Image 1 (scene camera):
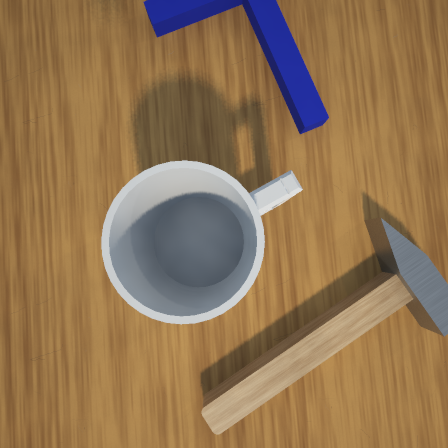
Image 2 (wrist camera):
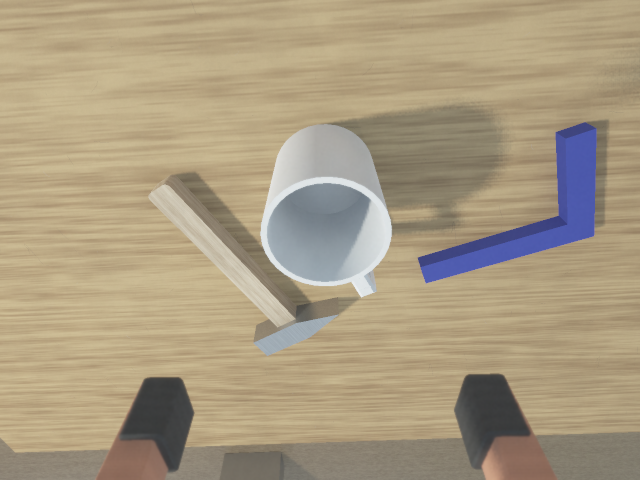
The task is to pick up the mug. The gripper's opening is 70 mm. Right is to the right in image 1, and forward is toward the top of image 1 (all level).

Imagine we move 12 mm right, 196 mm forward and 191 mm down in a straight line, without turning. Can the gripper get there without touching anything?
Yes.
